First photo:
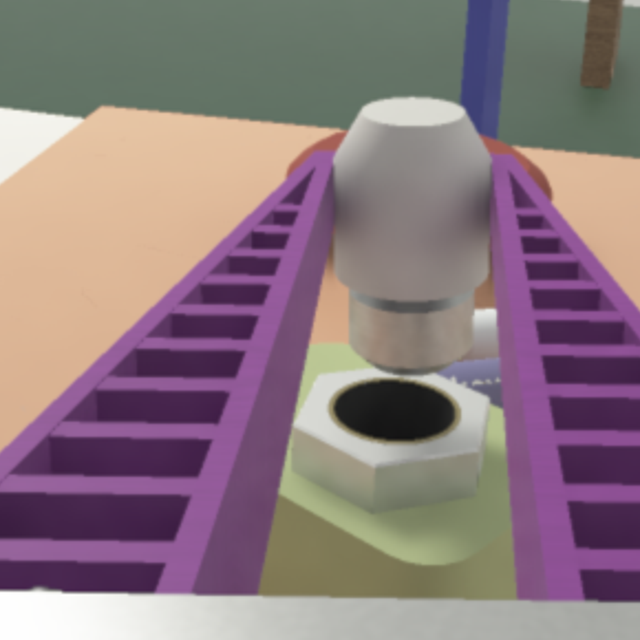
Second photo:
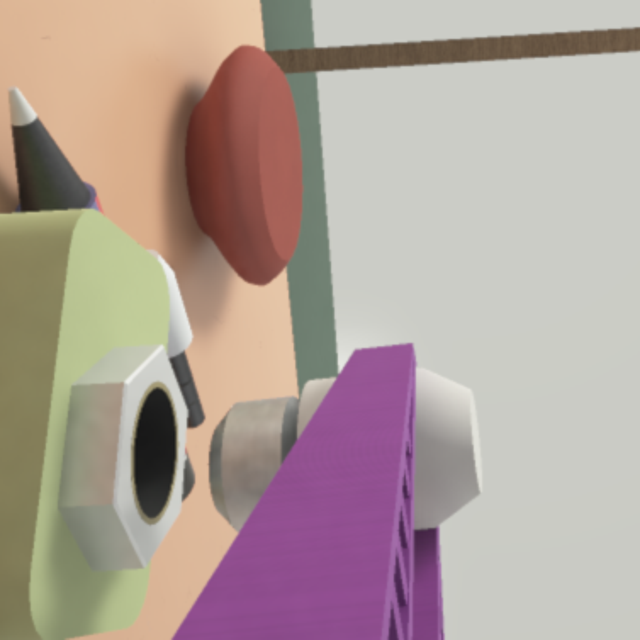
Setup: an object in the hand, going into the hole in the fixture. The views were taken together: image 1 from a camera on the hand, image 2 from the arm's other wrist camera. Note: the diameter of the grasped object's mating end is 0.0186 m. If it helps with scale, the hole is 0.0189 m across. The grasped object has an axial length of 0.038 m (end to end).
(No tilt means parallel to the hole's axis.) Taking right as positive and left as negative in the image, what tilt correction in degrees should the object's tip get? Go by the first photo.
-3°
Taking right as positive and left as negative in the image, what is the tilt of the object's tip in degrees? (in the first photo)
3°
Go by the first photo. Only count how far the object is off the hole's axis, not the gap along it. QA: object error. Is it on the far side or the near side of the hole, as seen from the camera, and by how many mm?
Near side, 3 mm
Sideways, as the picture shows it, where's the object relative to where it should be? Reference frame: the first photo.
Too far right
